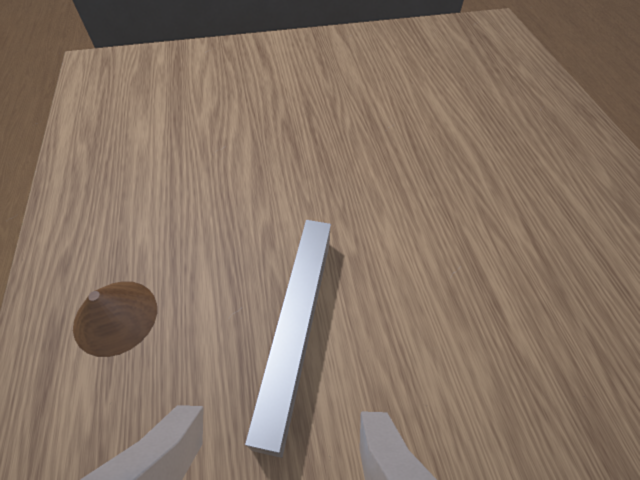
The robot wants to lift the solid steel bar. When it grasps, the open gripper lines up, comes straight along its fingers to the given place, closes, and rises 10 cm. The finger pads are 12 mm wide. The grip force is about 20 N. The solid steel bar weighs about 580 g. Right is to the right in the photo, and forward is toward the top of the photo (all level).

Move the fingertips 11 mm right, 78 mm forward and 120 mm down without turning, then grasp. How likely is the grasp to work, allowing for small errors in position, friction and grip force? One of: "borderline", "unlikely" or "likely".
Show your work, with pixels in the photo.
Open fingertips: (281, 327) and (352, 329)
Their height above the table: 14 mm
Way in: a finger hits the solid steel bar at (272, 344).
Answer: unlikely

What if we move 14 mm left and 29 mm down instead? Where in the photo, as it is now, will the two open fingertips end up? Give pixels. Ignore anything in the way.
(182, 439) and (312, 444)

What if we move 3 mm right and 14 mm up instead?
(201, 417) and (375, 422)

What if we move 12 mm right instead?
(244, 426) and (401, 431)

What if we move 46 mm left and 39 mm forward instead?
(89, 301) and (221, 306)

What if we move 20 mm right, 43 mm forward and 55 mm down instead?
(288, 346) and (386, 350)

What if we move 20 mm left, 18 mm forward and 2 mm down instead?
(151, 366) and (294, 370)
